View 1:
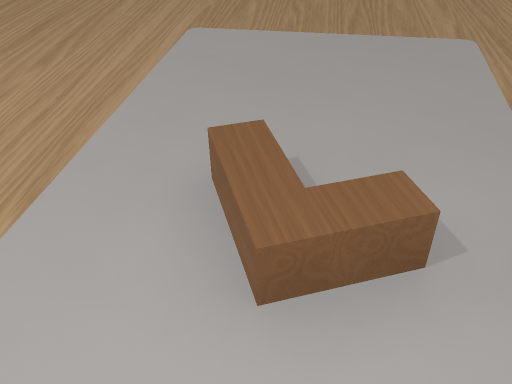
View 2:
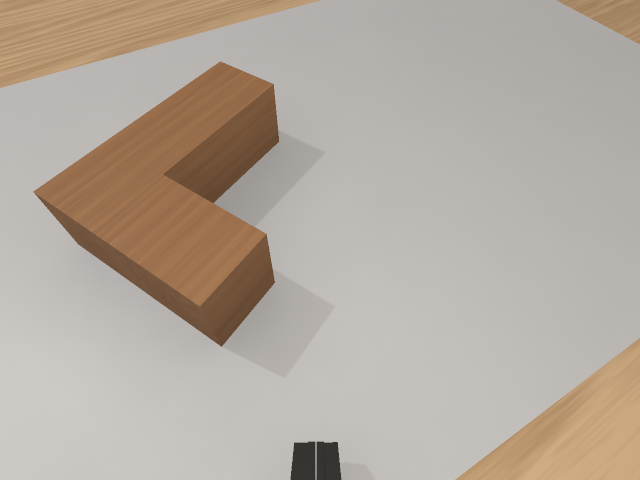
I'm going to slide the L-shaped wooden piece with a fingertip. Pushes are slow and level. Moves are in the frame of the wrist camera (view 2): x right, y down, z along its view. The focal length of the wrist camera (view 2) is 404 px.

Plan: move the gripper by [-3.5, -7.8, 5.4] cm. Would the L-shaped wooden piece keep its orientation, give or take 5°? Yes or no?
No
